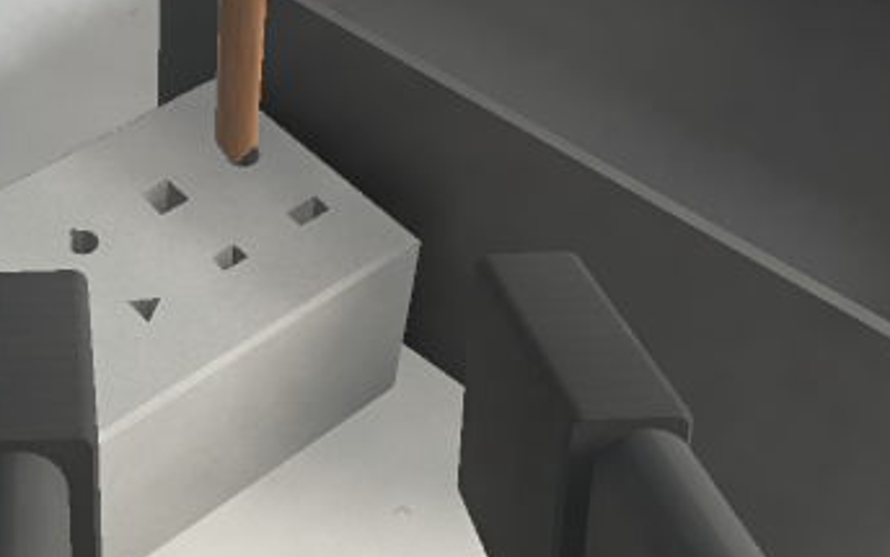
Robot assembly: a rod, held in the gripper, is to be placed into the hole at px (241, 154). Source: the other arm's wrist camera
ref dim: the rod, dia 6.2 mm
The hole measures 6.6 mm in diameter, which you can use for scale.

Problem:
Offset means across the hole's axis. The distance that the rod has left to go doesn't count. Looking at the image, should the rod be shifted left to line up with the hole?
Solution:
No
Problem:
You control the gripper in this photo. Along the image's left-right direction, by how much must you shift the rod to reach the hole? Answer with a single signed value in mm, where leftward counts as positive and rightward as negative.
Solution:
-1.1 mm
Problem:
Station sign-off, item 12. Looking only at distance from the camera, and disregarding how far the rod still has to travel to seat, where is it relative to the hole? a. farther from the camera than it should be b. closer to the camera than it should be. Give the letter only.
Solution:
b
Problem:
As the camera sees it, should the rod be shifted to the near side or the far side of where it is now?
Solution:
the far side
